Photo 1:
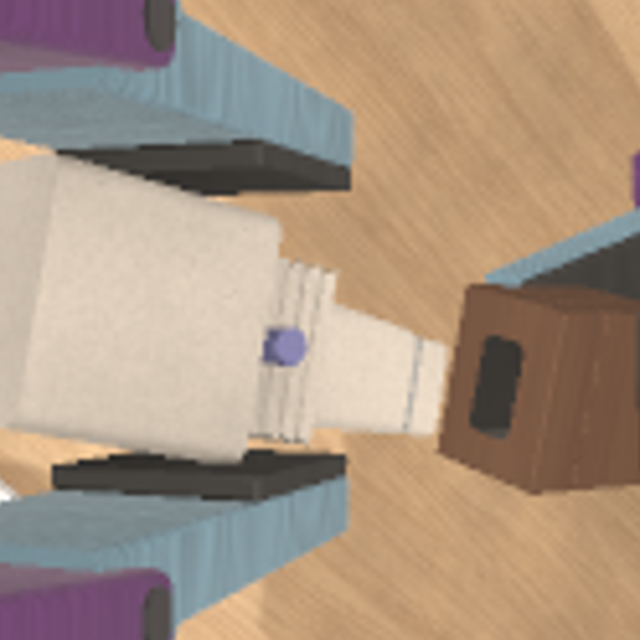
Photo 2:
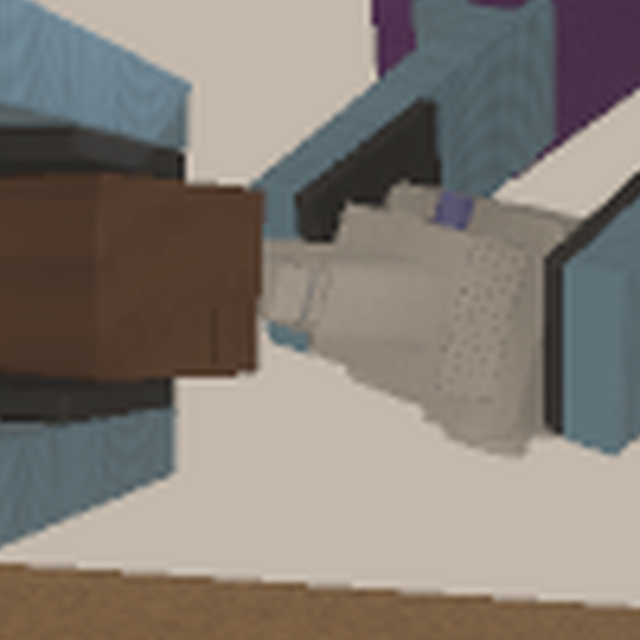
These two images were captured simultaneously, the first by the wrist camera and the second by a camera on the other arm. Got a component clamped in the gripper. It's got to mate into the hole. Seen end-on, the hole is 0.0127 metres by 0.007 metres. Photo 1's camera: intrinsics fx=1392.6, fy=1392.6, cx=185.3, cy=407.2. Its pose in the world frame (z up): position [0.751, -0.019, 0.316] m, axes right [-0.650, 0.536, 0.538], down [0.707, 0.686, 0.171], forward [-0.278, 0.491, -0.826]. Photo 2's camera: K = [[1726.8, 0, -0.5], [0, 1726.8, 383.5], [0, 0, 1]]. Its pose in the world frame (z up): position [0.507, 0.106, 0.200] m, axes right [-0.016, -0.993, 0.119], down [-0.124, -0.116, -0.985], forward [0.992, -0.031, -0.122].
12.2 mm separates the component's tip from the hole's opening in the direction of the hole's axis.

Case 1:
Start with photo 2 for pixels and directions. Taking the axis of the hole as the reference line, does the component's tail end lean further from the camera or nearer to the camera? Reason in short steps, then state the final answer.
Tip at (238, 279)
30 mm back along its center line: (427, 302)
If it were straight, that would be at (389, 285)
The difference has a component of 41.0 px nearer to the camera
At about 7.8 px/mm, that's 41.0 / 7.8 = 5.3 mm
Its tail end leans asin(5.3 / 30) = 10° that way, so its tip points further from the camera
Answer: nearer
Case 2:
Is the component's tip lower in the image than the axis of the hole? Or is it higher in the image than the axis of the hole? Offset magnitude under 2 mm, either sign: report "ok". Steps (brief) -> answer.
Tip at (238, 279), hole at (165, 279)
Gap along the axis ≈ 12.2 mm
Pushed straight in, it lands at (165, 277)
Its miss has a component of 1.9 px toward the top of the picture
Scale that way ≈ 10.27 px/mm
Offset = 1.9 / 10.27 = 0.2 mm
Answer: ok
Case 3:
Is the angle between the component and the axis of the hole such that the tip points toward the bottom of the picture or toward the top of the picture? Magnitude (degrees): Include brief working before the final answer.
Tip at (238, 279)
30 mm back along its center line: (427, 302)
If it were straight, that would be at (389, 285)
The difference has a component of 16.1 px toward the bottom of the picture
At about 8.77 px/mm, that's 16.1 / 8.77 = 1.8 mm
Its tail end leans asin(1.8 / 30) = 3° that way, so its tip points toward the top of the picture
Answer: up, 3°
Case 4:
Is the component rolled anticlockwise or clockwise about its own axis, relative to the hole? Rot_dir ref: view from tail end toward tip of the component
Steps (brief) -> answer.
Across its tip, its midline runs from (232, 305) to (244, 254)
Matched to the hole, that would run from (236, 306) to (240, 253)
So it's rolled about 13° anticlockwise
Answer: anticlockwise
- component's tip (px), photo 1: (426, 389)
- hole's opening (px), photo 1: (496, 387)
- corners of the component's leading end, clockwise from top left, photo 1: (418, 345), (448, 346), (434, 435), (404, 432)
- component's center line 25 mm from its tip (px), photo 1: (261, 353)
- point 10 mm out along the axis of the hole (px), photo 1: (438, 388)
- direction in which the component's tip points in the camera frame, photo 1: [0.83, 0.16, 0.54]
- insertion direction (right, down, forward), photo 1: [0.83, -0.03, 0.55]
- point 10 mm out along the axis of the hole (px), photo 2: (225, 281)
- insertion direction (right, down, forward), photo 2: [-0.68, 0.02, -0.73]
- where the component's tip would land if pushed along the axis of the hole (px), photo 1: (497, 387)
